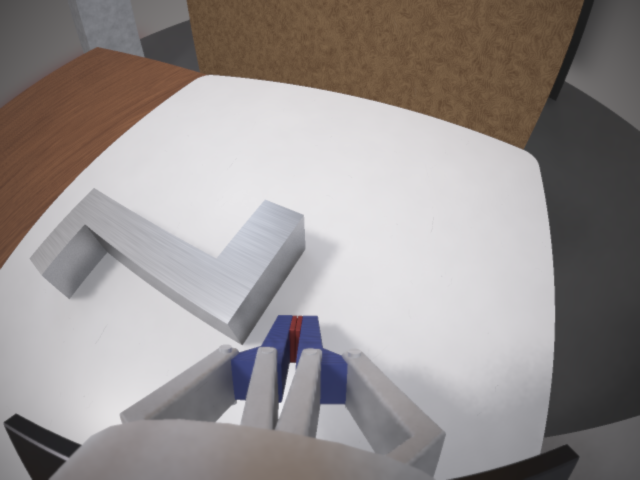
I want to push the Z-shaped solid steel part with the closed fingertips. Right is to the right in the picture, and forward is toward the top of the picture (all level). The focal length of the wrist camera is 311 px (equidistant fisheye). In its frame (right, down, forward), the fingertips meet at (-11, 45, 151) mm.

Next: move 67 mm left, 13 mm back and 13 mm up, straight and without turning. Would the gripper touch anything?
Yes
